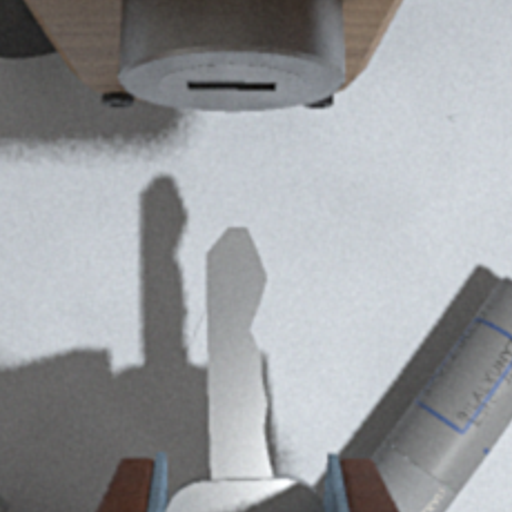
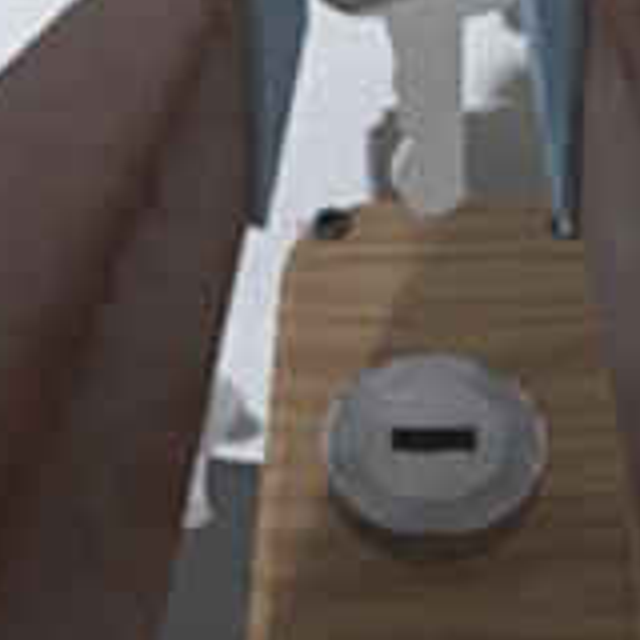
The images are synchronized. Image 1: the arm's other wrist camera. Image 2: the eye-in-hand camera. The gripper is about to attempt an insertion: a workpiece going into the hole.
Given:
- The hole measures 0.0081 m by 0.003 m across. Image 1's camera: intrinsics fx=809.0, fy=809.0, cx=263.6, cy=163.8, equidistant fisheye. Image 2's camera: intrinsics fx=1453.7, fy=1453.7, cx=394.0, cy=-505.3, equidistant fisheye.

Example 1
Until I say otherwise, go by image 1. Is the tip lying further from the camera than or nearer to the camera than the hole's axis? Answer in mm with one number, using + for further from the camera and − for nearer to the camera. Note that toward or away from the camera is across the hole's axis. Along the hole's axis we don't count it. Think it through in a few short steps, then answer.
Image 1: tip at (237, 228), hole at (231, 85)
Image 2: tip at (427, 207), hole at (433, 440)
Let g be the gap along the axis, d the offset away from image 1's camera, and s the offset to the right in image 1
s ≈ 0.6 mm
In image 1 it looks 16.1 mm out along the axis: 0.96 g + 0.27 d = 16.1
In image 2 it looks 23.5 mm out along the axis: 0.48 g + 0.88 d - 0.01 s = 23.5
Solving: g = 10.9 mm, d = 20.7 mm
Answer: 20.7

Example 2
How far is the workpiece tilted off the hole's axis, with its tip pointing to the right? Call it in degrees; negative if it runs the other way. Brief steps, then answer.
Tip at (237, 228)
30 mm back along its center line: (244, 489)
If it were straight, that would be at (238, 489)
The difference has a component of 5.7 px to the right
At about 8.84 px/mm, that's 5.7 / 8.84 = 0.6 mm
Its tail end leans asin(0.6 / 30) = 1° that way, so its tip points to the left
Answer: -1

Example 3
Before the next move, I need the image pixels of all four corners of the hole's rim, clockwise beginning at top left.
(186, 81), (277, 81), (275, 90), (188, 90)

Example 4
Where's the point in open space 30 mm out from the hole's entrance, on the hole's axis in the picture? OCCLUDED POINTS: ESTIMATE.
(232, 421)

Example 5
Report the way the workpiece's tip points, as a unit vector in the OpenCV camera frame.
[-0.03, -0.98, 0.18]

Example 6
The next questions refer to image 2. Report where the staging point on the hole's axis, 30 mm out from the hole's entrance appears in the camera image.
(435, 266)

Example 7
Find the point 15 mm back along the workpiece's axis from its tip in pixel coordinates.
(423, 109)

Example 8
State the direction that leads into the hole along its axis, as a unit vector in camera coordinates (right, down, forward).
[0.02, 0.91, 0.41]

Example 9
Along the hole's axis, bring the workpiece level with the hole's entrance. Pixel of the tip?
(427, 269)

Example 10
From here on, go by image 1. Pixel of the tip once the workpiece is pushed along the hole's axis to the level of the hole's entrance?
(237, 134)
